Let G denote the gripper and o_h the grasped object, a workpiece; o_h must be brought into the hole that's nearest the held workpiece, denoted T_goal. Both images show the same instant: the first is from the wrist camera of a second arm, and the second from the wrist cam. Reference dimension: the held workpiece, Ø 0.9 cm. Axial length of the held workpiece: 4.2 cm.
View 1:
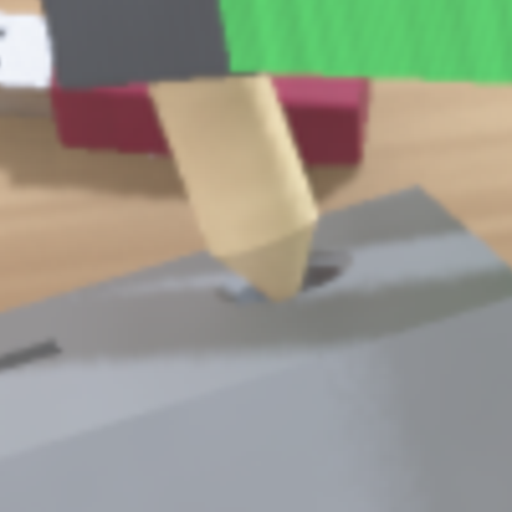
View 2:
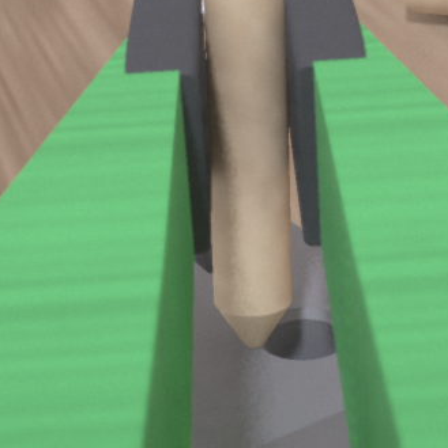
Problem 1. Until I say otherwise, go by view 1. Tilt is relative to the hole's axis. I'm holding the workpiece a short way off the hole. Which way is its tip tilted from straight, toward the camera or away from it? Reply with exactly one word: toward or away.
toward
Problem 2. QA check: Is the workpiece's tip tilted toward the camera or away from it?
The tip is tilted 3° toward the camera.
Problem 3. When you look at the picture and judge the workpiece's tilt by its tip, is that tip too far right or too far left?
The tip is too far right.
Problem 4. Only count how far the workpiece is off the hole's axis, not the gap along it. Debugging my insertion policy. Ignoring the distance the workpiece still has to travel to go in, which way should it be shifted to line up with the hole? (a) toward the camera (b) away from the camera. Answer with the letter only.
b
